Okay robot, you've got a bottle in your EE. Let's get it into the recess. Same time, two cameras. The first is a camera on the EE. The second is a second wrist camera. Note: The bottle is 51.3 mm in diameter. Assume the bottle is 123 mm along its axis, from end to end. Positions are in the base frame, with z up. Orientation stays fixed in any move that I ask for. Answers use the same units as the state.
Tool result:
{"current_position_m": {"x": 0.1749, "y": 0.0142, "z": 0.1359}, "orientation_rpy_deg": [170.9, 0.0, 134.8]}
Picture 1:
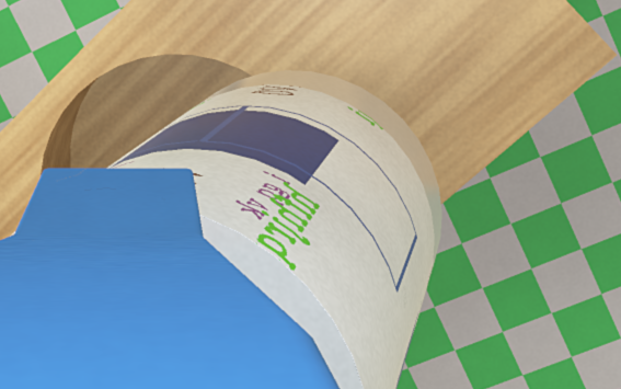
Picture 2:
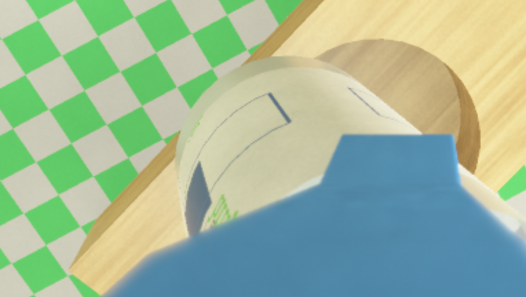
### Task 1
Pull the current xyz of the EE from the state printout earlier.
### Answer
{"x": 0.1749, "y": 0.0142, "z": 0.1359}
